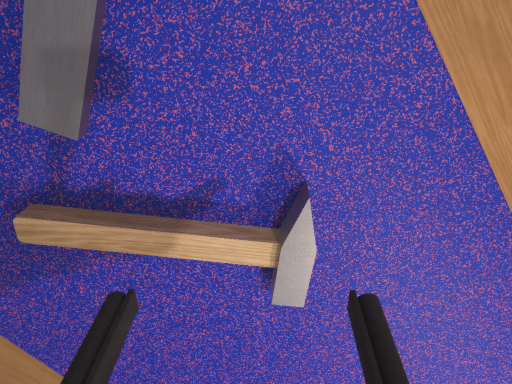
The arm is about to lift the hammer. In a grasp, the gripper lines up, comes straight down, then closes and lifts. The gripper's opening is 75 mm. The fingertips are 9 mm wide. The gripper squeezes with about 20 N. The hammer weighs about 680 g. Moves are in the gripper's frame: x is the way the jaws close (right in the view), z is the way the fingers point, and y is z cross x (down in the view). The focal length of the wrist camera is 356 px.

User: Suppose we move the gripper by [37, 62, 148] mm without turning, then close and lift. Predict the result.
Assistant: It swings in the fingers, since they grip too far from its center of mass.

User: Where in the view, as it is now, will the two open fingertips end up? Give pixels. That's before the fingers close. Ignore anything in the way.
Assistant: [256, 217] and [350, 217]

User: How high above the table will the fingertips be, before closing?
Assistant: 23 mm

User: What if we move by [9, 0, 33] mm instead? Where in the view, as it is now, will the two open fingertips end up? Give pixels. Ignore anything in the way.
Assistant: [181, 241] and [354, 241]

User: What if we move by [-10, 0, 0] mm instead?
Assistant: [110, 297] and [319, 298]

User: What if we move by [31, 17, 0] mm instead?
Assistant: [226, 330] and [428, 332]

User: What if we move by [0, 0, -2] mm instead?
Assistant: [135, 302] and [349, 303]
